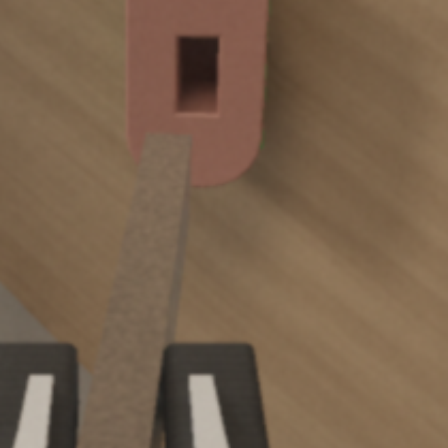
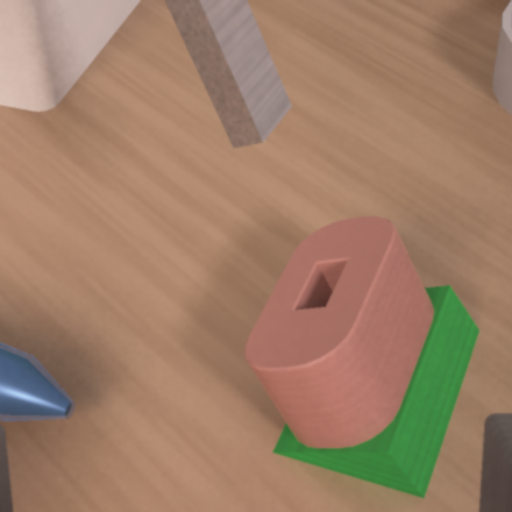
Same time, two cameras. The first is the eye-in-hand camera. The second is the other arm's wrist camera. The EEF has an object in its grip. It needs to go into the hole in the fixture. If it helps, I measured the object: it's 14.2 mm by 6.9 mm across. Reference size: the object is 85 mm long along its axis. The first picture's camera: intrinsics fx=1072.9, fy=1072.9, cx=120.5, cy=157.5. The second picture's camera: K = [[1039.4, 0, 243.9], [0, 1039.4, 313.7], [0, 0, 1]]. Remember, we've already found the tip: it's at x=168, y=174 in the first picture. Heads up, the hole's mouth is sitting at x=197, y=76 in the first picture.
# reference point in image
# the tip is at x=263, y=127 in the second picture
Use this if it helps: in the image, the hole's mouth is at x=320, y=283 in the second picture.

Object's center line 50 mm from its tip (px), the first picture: x=134, y=382
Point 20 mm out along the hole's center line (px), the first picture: x=193, y=113
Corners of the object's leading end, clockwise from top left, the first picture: x=146, y=132, x=191, y=134, x=189, y=215, x=146, y=212
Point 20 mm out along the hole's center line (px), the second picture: x=280, y=210
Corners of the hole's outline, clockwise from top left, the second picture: x=316, y=262, x=346, y=258, x=324, y=305, x=293, y=308
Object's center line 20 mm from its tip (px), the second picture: x=221, y=33
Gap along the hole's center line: 37.3 mm
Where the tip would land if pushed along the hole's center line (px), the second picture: x=339, y=269
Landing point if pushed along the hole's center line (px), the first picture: x=180, y=96
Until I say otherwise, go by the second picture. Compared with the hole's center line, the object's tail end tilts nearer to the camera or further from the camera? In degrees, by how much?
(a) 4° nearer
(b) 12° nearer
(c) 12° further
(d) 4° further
d
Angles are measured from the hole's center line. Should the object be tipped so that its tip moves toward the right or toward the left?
Its tip should move toward the right.
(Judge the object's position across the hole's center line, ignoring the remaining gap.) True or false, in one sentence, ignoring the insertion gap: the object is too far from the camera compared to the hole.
True, it is too far from the camera.
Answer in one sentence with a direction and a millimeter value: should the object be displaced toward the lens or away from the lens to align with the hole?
It should be displaced 1.3 mm toward the lens.
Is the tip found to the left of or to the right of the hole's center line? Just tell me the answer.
Right
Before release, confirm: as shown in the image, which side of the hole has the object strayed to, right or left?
Right
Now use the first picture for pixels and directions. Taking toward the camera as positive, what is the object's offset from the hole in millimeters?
-4.3 mm
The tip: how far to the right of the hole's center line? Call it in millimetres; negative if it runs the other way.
-2.7
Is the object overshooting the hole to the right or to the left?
left
